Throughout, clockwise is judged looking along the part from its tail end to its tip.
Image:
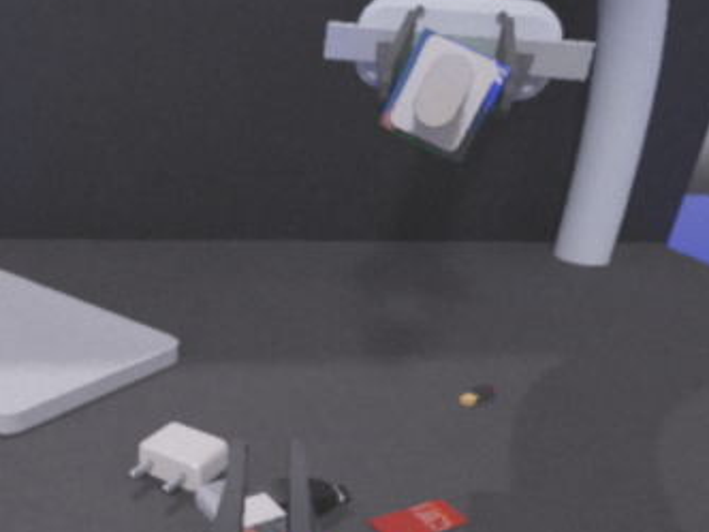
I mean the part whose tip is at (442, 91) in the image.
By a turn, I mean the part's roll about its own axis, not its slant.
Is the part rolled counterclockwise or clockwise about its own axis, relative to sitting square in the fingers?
counterclockwise
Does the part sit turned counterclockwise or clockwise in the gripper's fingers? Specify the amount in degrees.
counterclockwise, 18.4°
